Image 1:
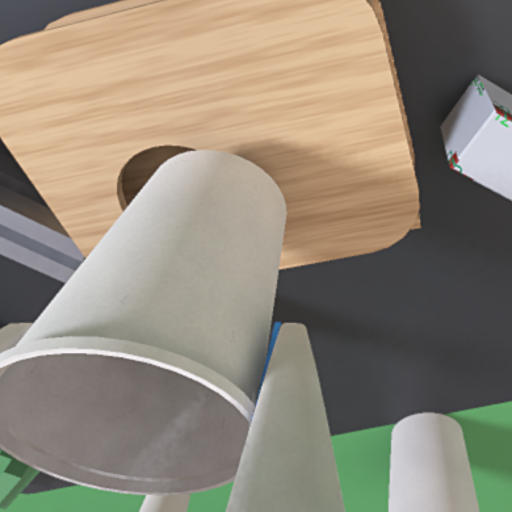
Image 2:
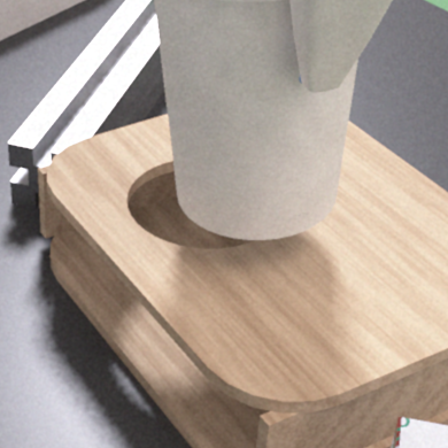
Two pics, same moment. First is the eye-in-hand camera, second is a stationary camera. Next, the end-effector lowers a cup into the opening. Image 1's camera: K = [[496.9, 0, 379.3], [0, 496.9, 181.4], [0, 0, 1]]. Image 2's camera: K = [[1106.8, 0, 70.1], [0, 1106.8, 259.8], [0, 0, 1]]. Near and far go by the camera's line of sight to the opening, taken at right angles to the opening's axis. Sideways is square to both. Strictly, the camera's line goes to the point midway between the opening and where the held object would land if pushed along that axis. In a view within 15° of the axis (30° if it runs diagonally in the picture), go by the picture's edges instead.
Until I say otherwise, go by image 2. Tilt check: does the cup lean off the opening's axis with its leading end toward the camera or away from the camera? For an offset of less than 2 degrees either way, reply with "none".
none
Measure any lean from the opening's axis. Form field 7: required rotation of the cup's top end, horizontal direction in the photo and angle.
Right, 3.9°
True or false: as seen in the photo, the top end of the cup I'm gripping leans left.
True
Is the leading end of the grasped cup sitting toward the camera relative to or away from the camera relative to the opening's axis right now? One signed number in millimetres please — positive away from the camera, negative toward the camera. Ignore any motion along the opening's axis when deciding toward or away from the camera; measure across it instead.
-10.7
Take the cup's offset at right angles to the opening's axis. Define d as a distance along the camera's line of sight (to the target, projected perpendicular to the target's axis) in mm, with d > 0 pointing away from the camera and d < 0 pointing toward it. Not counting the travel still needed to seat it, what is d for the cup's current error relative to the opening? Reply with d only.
-10.7
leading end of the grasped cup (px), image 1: (219, 207)
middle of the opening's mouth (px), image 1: (183, 202)
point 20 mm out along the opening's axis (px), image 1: (157, 246)
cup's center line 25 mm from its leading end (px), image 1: (188, 277)
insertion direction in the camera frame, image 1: [0.00, -0.52, 0.85]
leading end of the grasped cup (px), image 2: (256, 191)
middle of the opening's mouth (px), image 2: (204, 200)
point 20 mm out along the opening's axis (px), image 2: (209, 129)
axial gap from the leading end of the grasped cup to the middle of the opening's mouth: 11.4 mm
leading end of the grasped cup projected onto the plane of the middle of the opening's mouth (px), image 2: (251, 231)
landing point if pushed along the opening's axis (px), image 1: (230, 184)
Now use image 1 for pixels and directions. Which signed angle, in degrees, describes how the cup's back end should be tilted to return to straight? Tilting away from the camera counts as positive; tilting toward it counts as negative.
-3.6°
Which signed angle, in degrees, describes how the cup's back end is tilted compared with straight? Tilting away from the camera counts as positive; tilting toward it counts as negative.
+3.6°
